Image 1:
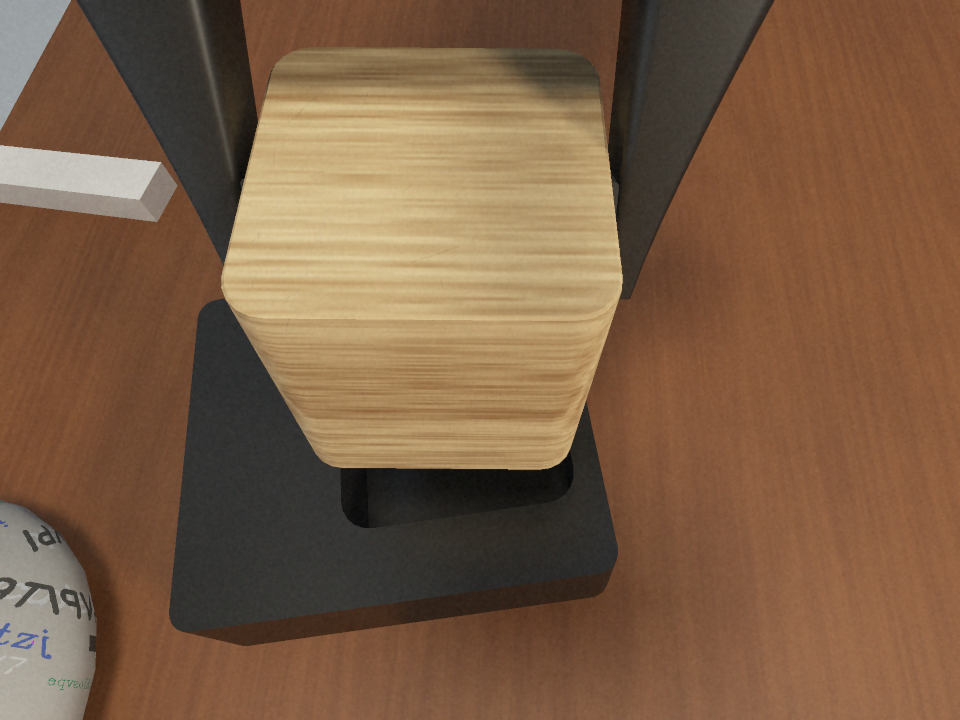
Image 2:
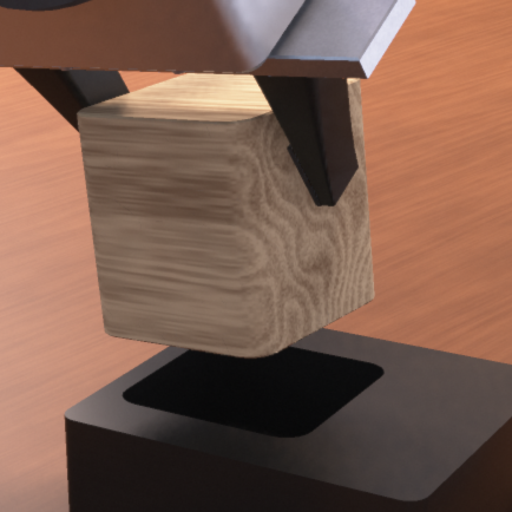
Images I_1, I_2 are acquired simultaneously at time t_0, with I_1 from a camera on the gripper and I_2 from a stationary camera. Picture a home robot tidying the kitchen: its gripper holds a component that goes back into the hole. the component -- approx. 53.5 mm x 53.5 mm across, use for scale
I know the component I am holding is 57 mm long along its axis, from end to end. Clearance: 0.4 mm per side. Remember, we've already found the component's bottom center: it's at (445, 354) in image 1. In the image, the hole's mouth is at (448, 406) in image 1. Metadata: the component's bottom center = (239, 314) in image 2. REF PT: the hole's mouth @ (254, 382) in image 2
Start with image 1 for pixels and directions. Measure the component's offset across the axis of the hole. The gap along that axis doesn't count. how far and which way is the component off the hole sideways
3.0 mm right

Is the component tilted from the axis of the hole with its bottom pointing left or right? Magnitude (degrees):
6 deg left

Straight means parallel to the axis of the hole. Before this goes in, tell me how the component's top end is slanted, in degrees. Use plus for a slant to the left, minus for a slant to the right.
-6°

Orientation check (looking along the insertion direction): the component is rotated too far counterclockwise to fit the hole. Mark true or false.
False

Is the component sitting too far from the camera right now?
Yes

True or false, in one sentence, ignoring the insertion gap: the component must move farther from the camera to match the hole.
False, it must not move farther from the camera.

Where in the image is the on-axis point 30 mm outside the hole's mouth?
(427, 347)

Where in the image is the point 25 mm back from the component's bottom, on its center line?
(439, 288)

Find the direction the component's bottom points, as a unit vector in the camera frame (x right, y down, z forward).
[0.00, 0.48, 0.88]

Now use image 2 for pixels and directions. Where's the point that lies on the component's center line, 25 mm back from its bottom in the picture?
(230, 220)

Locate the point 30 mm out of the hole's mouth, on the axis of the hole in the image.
(254, 274)

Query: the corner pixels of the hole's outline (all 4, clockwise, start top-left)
(111, 398), (217, 331), (393, 367), (298, 442)

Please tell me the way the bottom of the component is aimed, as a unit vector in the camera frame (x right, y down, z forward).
[0.11, 0.93, 0.36]

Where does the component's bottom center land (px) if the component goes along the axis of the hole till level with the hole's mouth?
(239, 385)

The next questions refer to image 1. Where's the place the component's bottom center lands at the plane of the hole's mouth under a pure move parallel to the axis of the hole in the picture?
(456, 392)
